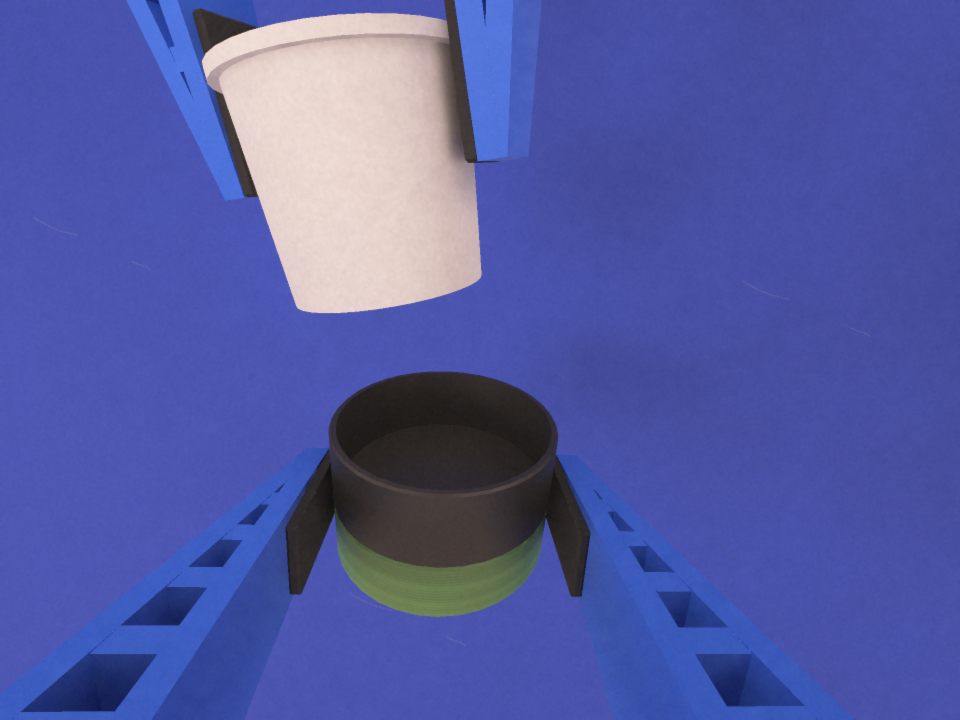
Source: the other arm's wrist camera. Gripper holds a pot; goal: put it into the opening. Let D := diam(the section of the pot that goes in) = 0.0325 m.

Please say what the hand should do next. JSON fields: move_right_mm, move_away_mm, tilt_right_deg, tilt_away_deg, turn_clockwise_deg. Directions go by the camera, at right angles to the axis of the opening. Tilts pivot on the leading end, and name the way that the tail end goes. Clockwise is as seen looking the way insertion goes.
{"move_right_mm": 10.4, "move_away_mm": -4.5, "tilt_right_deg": 11, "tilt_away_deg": -5, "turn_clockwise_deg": 0}
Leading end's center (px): [391, 286]
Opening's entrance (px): [445, 419]
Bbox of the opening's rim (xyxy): [336, 373, 551, 489]
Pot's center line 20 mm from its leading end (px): [367, 166]
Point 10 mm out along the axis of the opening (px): [447, 373]
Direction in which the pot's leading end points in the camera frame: [0.13, 0.93, 0.35]
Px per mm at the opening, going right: 5.2
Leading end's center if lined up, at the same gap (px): [450, 296]
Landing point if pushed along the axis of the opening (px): [392, 408]
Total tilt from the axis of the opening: 11.9°
